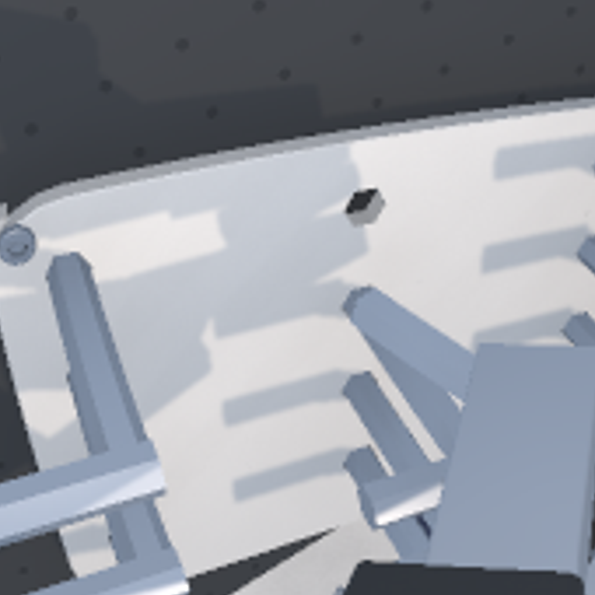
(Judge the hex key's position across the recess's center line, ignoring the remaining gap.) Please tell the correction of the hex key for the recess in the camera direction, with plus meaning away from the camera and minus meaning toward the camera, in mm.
+5.2 mm
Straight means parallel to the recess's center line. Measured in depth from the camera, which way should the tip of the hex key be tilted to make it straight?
Away from the camera
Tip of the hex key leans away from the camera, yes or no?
No
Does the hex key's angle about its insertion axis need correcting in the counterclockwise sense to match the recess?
No.
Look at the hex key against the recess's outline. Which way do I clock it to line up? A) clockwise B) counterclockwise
A
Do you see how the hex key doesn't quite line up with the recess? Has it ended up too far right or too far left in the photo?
It's ended up too far left.
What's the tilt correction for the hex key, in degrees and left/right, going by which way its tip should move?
16° right
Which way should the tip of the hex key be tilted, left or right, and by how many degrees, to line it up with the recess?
Right, 16 degrees
